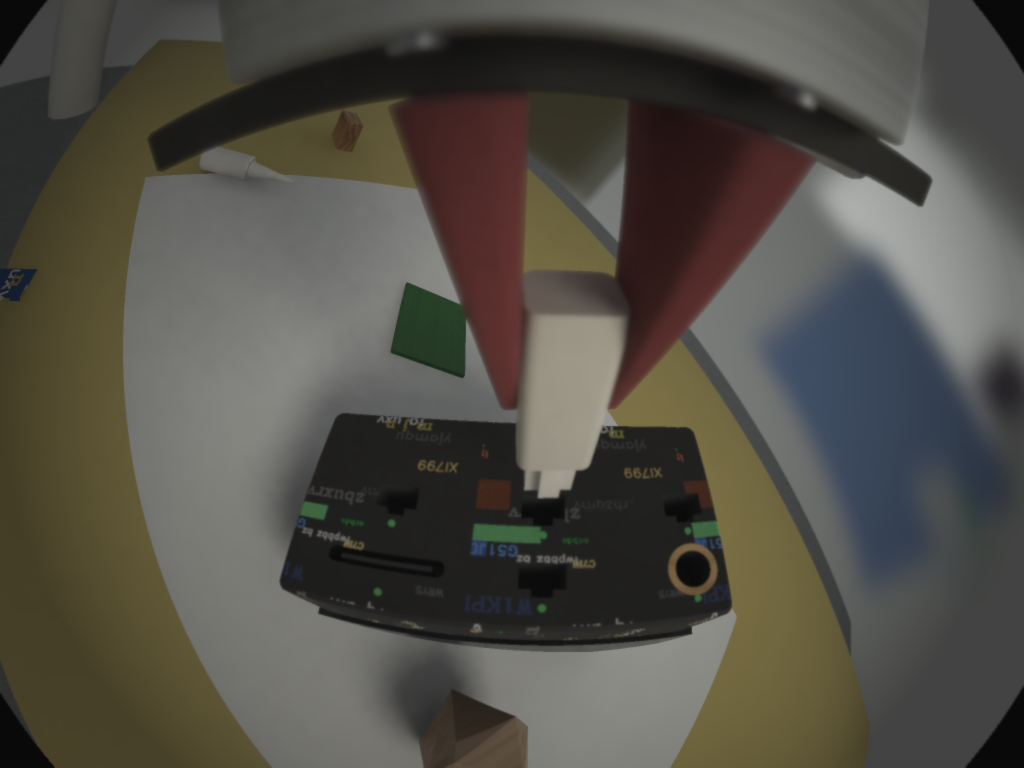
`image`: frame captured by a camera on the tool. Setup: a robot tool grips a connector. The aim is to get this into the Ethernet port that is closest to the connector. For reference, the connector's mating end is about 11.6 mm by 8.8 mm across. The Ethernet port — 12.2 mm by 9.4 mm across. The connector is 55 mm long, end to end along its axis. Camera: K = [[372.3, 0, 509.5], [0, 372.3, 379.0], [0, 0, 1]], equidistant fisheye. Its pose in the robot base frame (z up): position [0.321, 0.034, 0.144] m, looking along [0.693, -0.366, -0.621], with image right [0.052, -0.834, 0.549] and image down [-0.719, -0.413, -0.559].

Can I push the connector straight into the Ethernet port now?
No. Roll the connector 3° clockwise, as seen from its back end. Move the connector 2.9 mm nearer to the camera. Then push it straight in.
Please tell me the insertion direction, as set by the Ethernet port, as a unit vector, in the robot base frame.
[0.00, -0.55, -0.84]
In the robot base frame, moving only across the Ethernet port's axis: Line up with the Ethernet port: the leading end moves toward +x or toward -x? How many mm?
2.9 mm -x
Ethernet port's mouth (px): (543,506)
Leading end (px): (546,479)
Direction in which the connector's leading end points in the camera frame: [0.00, 0.71, 0.70]
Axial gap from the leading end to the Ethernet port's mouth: 10.8 mm
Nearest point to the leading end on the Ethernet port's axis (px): (546,489)
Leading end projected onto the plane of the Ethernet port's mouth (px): (543,497)
